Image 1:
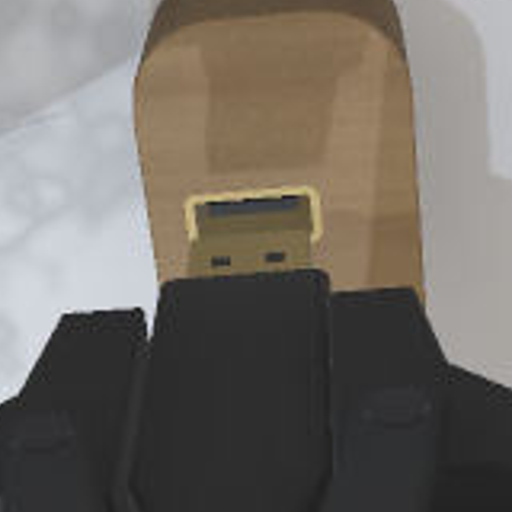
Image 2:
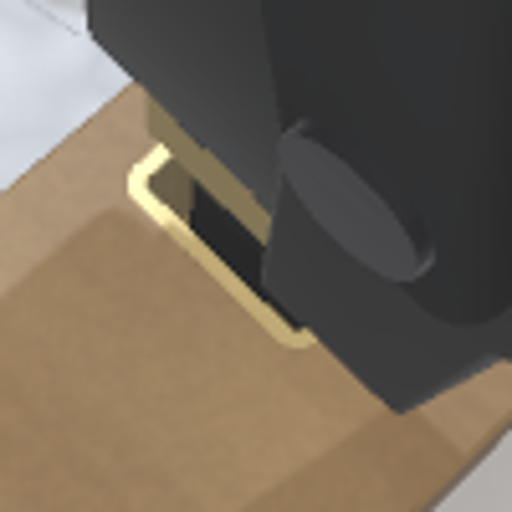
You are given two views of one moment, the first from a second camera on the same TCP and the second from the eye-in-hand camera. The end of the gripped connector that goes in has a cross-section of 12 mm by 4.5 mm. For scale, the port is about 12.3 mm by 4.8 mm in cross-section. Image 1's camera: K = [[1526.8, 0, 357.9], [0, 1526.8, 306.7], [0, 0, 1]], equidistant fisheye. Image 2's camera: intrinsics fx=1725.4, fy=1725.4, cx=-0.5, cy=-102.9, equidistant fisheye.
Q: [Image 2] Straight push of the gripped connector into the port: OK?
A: Yes. It's lined up and straight, so slide it straight in.
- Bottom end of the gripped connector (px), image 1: [252, 252]
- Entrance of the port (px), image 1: [253, 218]
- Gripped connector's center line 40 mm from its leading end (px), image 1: [236, 492]
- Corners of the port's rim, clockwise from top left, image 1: [193, 203], [309, 193], [313, 234], [198, 243]
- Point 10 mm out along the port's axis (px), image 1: [250, 264]
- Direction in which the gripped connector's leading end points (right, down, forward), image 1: [-0.03, -0.50, 0.86]
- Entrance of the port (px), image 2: [249, 229]
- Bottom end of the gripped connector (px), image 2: [257, 180]
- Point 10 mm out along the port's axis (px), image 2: [258, 160]
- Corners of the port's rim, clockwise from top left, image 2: [141, 182], [203, 128], [360, 276], [297, 335]
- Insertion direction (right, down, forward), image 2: [0.09, 0.51, 0.85]
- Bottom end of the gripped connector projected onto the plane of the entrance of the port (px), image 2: [250, 231]
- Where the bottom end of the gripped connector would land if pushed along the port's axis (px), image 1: [254, 218]
